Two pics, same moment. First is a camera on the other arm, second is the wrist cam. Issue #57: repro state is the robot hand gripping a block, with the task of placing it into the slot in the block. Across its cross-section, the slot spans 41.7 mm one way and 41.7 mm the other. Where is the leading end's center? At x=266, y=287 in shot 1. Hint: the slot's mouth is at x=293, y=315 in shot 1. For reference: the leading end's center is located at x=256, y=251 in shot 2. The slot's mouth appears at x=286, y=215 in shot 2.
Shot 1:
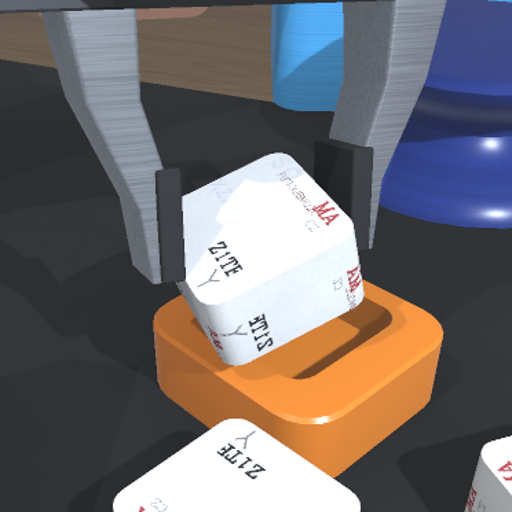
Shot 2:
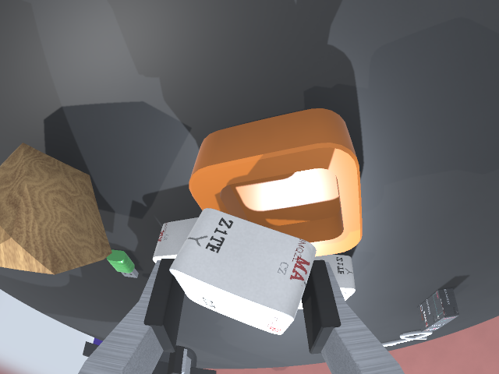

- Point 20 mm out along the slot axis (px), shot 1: x=296, y=252
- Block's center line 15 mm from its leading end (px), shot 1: x=253, y=245
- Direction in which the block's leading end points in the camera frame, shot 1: [0.25, 0.63, 0.74]
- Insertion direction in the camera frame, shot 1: [0.02, 0.80, 0.60]
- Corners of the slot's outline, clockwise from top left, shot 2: x=213, y=187, x=335, y=165, x=344, y=237, x=251, y=250
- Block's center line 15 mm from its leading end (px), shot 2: x=240, y=288
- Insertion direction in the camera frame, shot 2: [0.08, -0.73, 0.68]
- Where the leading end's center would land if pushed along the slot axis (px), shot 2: x=258, y=219
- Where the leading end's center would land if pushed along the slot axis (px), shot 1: x=264, y=332
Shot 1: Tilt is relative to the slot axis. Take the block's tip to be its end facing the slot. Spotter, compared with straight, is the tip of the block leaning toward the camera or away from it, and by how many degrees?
Away from the camera, 14°
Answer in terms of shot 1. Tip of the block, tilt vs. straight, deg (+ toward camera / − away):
-14°
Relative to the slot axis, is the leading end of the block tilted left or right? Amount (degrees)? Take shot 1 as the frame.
12° right
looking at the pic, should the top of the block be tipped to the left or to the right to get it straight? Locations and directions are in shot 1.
right
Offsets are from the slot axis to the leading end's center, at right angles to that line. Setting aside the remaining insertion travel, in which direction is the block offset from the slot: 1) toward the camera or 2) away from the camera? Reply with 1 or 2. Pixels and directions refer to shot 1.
1
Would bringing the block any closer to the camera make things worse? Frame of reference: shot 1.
Yes
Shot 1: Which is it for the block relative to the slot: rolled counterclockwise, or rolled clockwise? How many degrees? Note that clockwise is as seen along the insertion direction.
21° clockwise
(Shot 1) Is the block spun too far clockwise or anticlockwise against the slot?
clockwise
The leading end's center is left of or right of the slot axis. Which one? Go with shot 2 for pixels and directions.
Left
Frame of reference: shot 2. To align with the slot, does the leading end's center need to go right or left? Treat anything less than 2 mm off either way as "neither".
Right
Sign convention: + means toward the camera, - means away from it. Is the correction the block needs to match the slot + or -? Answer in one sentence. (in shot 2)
The correction is +.
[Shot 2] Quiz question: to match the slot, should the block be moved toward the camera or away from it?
Toward it
